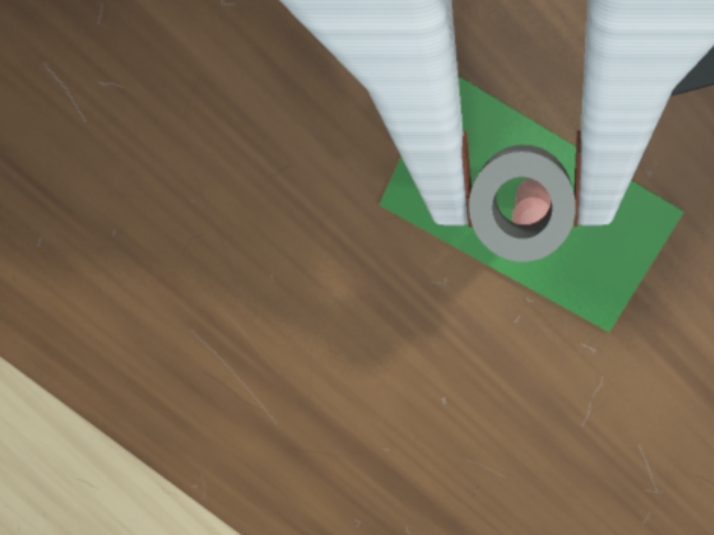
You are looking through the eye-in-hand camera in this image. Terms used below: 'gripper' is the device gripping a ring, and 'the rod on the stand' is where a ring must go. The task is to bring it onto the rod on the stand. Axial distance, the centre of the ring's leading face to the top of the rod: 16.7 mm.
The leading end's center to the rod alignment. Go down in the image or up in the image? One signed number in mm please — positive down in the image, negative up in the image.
6.9

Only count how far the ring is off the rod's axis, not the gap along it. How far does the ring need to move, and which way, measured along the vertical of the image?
6.9 mm toward the bottom

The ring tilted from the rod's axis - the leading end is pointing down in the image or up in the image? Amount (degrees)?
0 degrees
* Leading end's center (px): (523, 196)
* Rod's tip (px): (532, 219)
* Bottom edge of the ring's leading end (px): (524, 245)
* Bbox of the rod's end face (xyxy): [520, 207, 543, 231]
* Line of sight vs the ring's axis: 8 degrees
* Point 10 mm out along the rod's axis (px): (531, 229)
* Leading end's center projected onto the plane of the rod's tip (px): (525, 183)
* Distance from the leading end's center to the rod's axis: 7.0 mm
